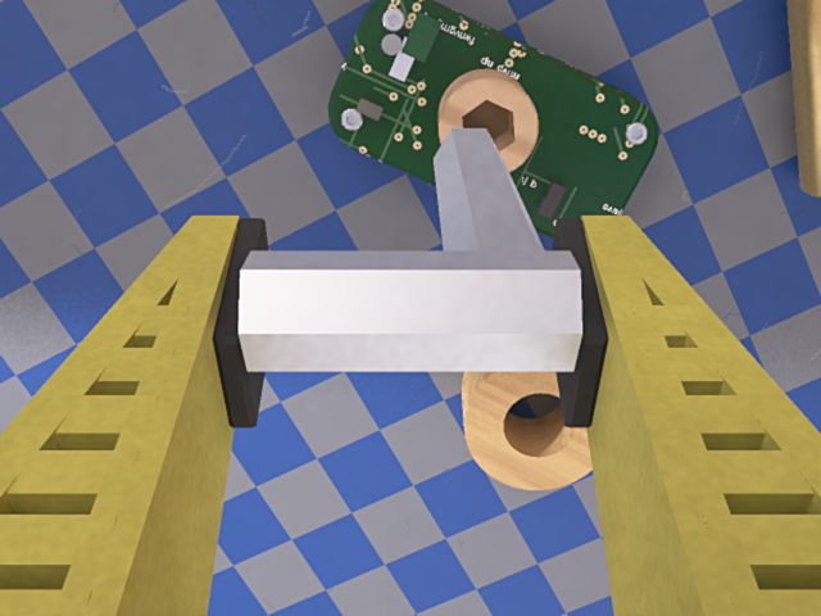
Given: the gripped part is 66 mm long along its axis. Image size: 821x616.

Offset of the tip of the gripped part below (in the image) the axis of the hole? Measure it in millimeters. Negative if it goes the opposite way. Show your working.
Tip at [467, 158], hole at [488, 129]
Gap along the axis ≈ 31.8 mm
Pushed straight in, it lands at [460, 119]
Its miss has a component of 9.5 px toward the top of the picture
Scale that way ≈ 5.72 px/mm
Offset = 9.5 / 5.72 = 1.7 mm
So: -1.7
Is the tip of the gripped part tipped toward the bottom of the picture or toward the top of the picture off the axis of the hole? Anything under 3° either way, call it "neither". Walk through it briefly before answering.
Tip at [467, 158]
50 mm back along its center line: [498, 267]
If it were straight, that would be at [488, 272]
The difference has a component of 4.4 px toward the top of the picture
At about 10.18 px/mm, that's 4.4 / 10.18 = 0.4 mm
Its rear end leans asin(0.4 / 50) = 0° that way
So: neither
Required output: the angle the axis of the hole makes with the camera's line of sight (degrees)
11°
